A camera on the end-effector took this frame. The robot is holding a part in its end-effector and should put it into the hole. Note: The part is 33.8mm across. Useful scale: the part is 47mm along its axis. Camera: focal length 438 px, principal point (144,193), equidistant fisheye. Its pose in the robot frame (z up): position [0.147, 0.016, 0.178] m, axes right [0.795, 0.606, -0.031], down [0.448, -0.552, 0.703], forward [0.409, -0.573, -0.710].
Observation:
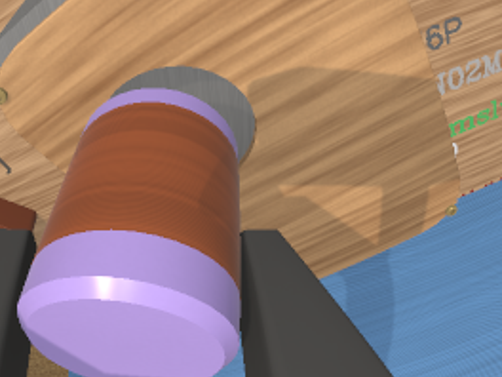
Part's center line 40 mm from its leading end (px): (130,311)
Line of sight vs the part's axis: 39°
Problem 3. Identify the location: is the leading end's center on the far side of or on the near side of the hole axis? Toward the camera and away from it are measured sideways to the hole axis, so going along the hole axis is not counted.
Near side
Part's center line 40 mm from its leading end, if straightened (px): (158,314)
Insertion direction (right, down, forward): [0.03, -0.70, 0.71]
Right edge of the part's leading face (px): (228,154)
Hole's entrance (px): (177,136)
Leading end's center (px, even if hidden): (159,150)
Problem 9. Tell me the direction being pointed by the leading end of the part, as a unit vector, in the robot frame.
[0.09, 0.06, -0.99]
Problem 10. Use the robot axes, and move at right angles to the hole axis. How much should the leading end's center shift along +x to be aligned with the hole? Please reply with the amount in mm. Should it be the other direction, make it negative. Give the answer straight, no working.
5.1
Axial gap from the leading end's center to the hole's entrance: 9.0 mm
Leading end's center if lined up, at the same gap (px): (178,160)
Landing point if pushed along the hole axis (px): (160,126)
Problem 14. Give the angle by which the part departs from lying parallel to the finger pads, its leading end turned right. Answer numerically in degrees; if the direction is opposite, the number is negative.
8
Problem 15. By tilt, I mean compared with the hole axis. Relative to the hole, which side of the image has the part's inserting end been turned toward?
Right
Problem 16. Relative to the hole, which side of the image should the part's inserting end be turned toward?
Left
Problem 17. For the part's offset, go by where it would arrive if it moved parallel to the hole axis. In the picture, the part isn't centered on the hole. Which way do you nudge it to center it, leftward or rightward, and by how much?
Rightward, 4.1 mm
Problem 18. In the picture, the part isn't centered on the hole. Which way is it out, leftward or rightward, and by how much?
Leftward, 4.1 mm
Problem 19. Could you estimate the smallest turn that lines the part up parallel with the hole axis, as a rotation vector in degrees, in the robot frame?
[-4, 5, 0]
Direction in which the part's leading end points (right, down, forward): [0.14, -0.69, 0.71]
